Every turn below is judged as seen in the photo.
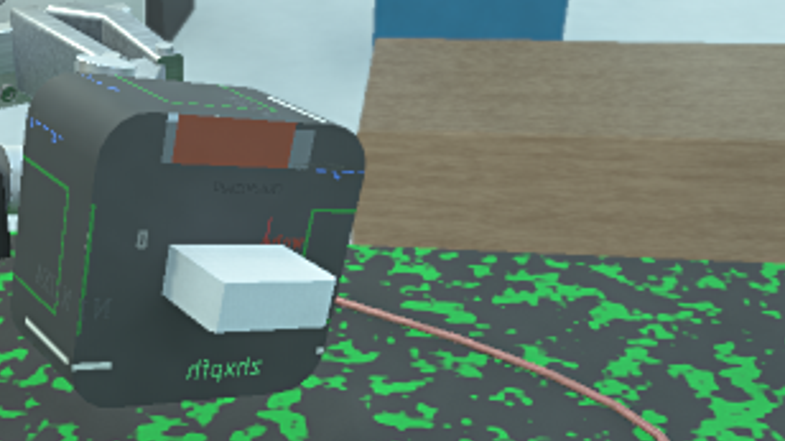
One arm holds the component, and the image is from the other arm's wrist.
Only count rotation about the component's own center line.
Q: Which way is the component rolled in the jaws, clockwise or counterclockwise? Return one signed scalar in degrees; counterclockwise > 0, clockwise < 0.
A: -14
